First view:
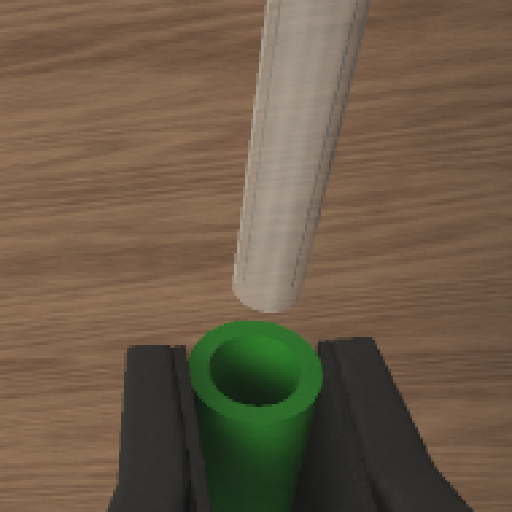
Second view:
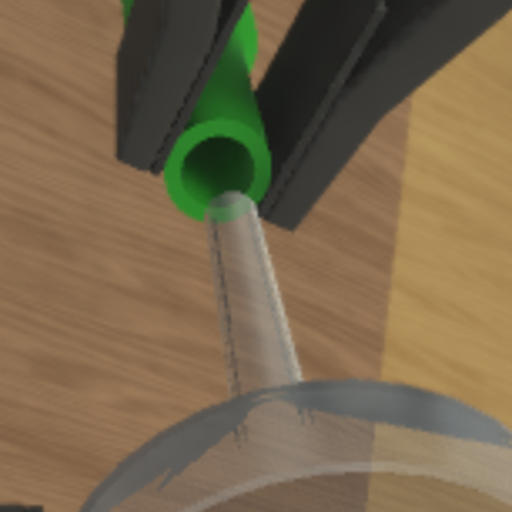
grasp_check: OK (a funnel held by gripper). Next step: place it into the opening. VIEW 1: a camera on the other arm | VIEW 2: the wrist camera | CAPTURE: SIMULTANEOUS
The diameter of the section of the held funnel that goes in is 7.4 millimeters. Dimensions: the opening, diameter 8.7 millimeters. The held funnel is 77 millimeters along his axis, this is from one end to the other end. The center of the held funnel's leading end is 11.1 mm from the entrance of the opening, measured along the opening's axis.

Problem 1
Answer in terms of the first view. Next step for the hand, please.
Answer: It's lined up and straight, so push it straight in.
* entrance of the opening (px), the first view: (255,370)
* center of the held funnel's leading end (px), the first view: (267,286)
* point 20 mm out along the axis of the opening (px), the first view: (284,204)
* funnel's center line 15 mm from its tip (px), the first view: (292,144)
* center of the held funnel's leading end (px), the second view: (230,217)
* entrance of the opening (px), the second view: (217,172)
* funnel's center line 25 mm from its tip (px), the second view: (255,335)
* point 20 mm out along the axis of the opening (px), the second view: (235,258)
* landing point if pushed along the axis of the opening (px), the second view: (221,171)
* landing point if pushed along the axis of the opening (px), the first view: (252,372)

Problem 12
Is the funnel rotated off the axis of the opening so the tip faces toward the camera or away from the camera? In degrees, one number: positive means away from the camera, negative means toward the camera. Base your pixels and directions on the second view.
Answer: 0

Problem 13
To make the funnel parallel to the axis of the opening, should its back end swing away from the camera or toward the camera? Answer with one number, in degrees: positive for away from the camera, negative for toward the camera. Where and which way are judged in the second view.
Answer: 0
